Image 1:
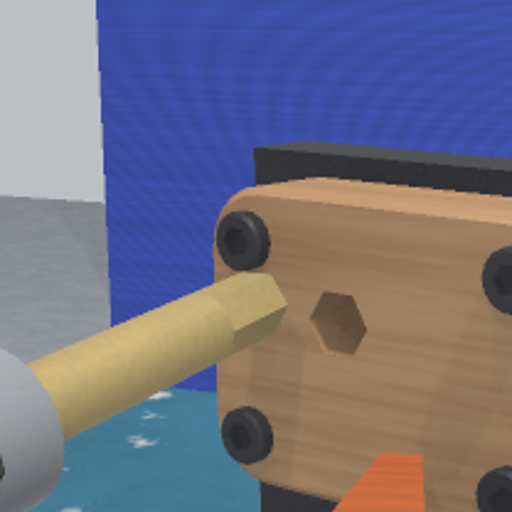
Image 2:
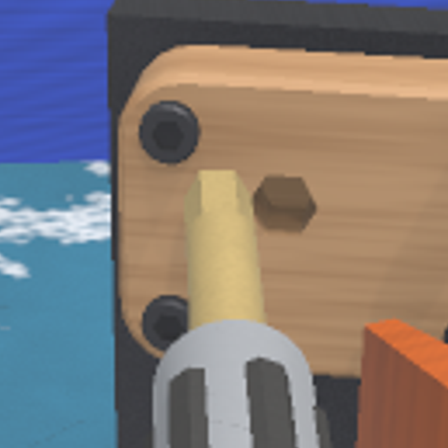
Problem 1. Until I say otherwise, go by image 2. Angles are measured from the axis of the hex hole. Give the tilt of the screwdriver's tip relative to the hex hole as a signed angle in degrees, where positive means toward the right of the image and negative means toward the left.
-9°
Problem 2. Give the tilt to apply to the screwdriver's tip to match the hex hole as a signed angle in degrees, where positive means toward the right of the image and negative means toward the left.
+9°
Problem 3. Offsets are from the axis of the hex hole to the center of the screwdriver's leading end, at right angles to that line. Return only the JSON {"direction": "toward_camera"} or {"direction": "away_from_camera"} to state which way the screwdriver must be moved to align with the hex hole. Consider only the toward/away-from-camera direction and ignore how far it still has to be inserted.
{"direction": "away_from_camera"}
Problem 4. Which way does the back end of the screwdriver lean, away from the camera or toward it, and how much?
Away from the camera, 2 degrees.
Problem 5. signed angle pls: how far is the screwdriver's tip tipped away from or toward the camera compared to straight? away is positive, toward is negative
-2°
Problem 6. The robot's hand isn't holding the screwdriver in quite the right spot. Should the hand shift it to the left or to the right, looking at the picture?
It should shift it to the right.
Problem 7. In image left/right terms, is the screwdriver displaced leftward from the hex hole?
Yes
